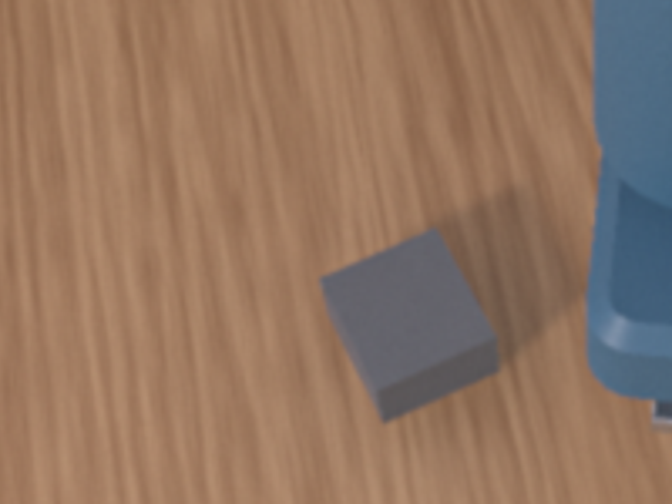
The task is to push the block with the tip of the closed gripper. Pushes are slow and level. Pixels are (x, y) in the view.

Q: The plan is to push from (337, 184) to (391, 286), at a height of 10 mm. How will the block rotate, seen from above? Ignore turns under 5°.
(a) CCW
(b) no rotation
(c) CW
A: b
